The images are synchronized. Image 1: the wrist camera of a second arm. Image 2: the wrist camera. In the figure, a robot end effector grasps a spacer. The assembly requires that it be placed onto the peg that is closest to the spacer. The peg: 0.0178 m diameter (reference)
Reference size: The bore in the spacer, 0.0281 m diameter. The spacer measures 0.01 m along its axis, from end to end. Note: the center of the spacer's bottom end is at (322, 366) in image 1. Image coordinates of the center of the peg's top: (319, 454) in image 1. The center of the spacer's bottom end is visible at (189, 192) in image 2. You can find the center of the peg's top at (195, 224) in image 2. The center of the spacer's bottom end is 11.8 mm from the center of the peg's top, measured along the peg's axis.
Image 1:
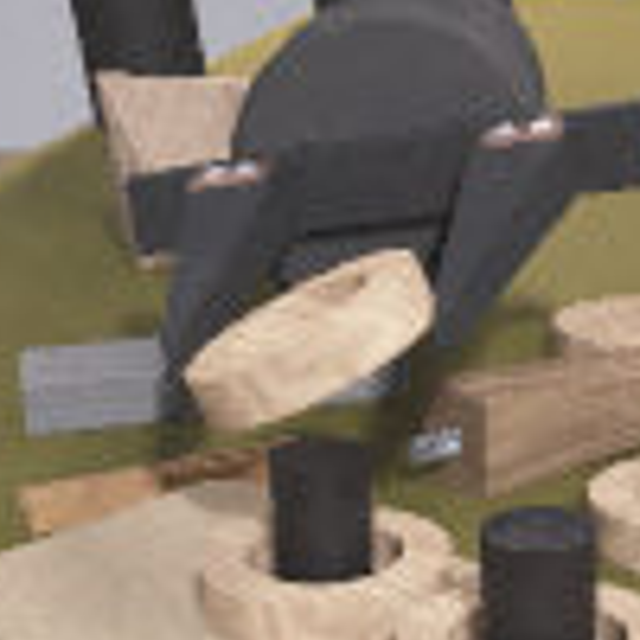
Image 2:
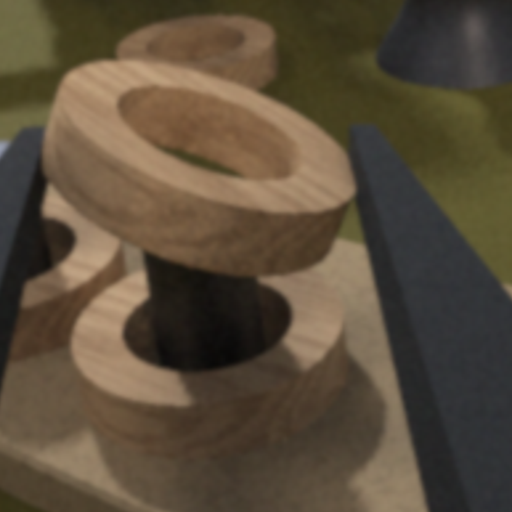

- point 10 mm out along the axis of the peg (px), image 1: (316, 398)
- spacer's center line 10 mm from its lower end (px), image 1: (296, 315)
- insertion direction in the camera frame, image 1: [0.06, 0.88, 0.47]
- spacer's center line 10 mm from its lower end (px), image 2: (211, 131)
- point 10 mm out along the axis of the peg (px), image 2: (187, 167)
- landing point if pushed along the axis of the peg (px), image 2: (199, 262)
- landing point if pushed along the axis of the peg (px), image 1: (325, 431)

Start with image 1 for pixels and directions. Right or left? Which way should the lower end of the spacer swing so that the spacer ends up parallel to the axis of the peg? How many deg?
24° left

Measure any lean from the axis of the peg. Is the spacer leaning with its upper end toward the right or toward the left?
Its upper end is leaning toward the left.

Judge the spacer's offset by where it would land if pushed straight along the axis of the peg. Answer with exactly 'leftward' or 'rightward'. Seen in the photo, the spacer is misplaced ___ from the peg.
rightward

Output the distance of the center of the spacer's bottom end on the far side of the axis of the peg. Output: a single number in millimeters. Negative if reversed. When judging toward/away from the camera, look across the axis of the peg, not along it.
12.0

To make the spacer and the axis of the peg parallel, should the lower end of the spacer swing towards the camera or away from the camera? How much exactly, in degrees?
3° away

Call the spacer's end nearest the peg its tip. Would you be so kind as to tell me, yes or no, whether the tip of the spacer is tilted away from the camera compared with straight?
No
